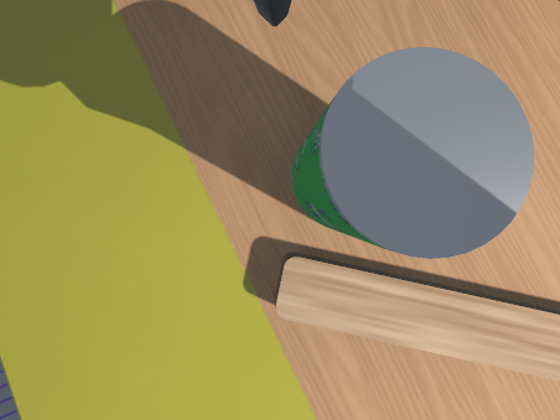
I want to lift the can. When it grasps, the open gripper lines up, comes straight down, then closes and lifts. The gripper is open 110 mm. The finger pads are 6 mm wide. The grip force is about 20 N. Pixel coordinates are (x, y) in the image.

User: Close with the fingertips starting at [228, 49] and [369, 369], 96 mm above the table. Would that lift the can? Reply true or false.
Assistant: false
